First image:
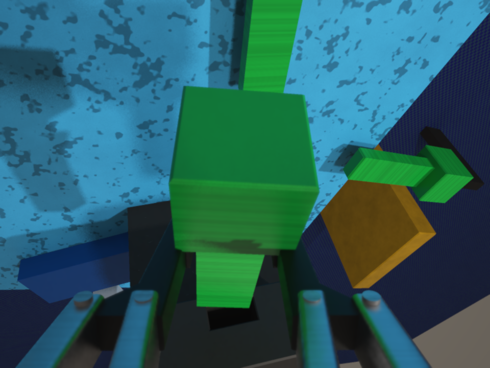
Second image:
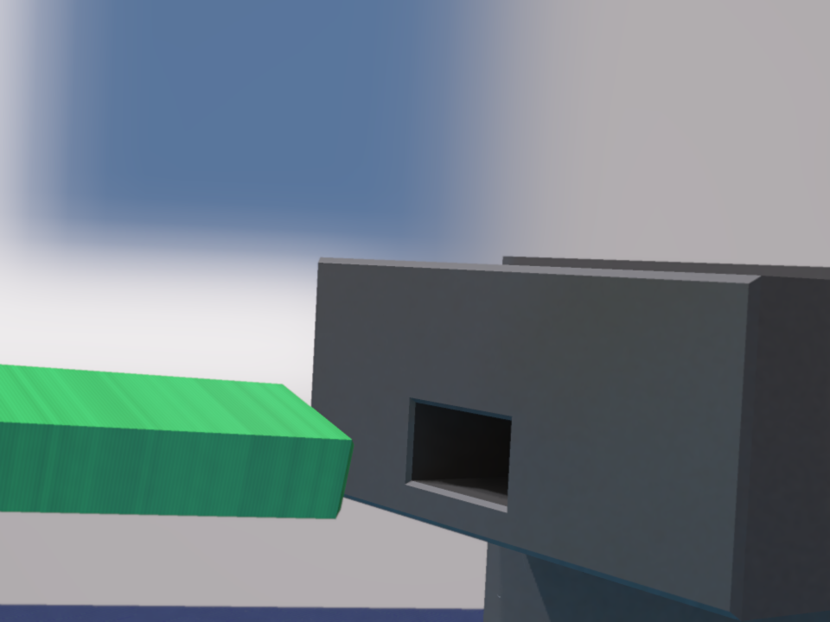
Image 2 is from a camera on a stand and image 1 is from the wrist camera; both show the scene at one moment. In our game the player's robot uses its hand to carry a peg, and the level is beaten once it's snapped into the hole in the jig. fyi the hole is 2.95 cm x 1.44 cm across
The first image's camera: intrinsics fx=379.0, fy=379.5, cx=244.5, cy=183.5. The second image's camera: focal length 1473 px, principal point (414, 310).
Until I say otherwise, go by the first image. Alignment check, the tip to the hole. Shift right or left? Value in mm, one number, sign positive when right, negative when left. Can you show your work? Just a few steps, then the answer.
Tip at (223, 296), hole at (232, 312)
Gap along the axis ≈ 30.9 mm
Pushed straight in, it lands at (225, 317)
Its miss has a component of 7.3 px left
Scale that way ≈ 1.64 px/mm
Offset = 7.3 / 1.64 = 4.5 mm
=> 4.5
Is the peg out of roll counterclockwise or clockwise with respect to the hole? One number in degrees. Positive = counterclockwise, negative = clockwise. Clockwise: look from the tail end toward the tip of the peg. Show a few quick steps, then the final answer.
Across its tip, its midline runs from (199, 295) to (246, 297)
Matched to the hole, that would run from (200, 300) to (245, 292)
So it's rolled about 12° clockwise
=> -12
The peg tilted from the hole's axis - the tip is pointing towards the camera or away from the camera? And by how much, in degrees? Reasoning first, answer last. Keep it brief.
If it were straight, the peg would be seen about 24° from end-on
It's seen about 21° from end-on
Its tail end leans 24 - 21 = 3° towards the camera, so its tip points away from the camera
=> 3 degrees away
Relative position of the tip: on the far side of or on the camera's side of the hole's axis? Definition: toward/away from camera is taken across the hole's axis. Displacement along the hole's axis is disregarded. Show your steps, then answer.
The first image: tip at (223, 296), hole at (232, 312)
The second image: tip at (314, 448), hole at (455, 452)
Let g be the gap along the axis, d the offset away from the first image's camera, and s the offset to the right in the first image
s ≈ -4.5 mm
In the first image it looks 8.7 mm out along the axis: 0.36 g + 0.93 d + 0.02 s = 8.7
In the second image it looks 22.5 mm out along the axis: 0.82 g + 0.16 d + 0.55 s = 22.5
Solving: g = 31.0 mm, d = -2.5 mm
=> camera's side
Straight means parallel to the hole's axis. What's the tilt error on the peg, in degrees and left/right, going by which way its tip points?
5° left
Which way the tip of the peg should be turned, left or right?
It should be turned to the right.
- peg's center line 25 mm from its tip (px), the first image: (225, 277)
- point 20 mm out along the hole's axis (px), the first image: (231, 299)
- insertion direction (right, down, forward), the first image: [-0.01, 0.64, 0.77]
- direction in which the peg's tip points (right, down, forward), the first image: [-0.10, 0.61, 0.79]
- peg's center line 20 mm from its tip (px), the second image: (196, 443)
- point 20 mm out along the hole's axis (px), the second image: (357, 455)
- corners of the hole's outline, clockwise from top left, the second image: (411, 402), (508, 420), (504, 507), (407, 480)
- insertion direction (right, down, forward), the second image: [0.84, 0.03, 0.55]
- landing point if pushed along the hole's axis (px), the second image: (472, 444)
